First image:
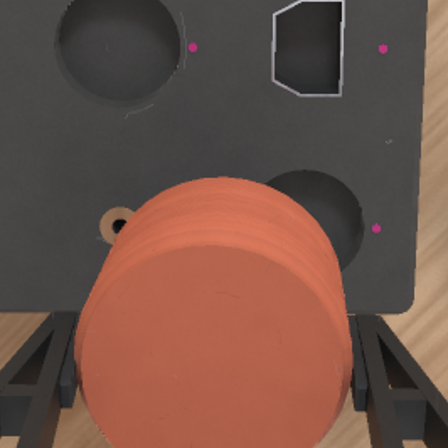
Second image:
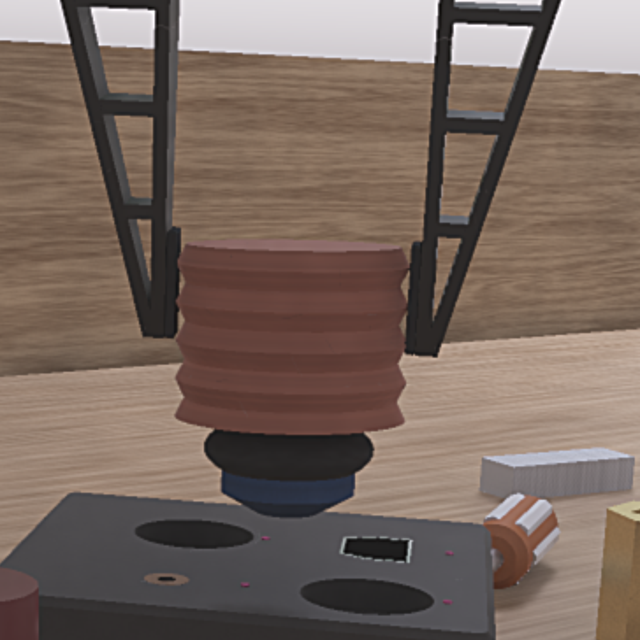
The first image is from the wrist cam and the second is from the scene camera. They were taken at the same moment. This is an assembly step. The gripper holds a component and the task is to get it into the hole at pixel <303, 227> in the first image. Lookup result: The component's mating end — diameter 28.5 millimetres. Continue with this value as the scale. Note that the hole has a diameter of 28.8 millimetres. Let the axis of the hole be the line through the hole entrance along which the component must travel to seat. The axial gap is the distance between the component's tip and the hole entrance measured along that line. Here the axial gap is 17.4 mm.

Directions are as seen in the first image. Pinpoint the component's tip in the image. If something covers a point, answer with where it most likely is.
[227, 259]
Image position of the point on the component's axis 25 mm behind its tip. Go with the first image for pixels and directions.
[221, 300]
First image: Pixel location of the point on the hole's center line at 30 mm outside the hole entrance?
[311, 275]
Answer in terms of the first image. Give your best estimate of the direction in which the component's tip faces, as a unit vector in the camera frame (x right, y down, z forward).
[0.02, -0.19, 0.98]
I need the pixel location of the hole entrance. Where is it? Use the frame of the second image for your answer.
[366, 596]
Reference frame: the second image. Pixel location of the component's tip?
[287, 512]
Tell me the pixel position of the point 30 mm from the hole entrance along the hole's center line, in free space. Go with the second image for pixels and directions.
[375, 459]
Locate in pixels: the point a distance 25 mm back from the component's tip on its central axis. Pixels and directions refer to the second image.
[289, 396]
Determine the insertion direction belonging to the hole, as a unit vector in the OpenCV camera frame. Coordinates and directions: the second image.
[-0.05, 0.98, 0.18]
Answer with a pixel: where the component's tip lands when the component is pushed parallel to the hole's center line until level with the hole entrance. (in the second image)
[282, 590]
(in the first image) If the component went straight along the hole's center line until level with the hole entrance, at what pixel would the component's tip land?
[228, 232]
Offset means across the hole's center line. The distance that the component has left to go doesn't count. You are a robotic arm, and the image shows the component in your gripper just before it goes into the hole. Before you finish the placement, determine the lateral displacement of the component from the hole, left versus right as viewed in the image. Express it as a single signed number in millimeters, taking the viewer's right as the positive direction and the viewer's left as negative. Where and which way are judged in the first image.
-18 mm
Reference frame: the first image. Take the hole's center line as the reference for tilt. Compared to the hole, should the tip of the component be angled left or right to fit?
Left.
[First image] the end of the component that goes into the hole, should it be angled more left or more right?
left
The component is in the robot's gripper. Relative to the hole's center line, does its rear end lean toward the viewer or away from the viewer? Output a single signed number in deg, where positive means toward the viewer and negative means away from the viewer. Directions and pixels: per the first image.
2
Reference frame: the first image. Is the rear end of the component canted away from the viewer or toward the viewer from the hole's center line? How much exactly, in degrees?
Toward, 2°
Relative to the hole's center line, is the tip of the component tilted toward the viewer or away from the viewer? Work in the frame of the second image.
Toward
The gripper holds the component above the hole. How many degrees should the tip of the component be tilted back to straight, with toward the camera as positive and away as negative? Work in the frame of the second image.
-2°
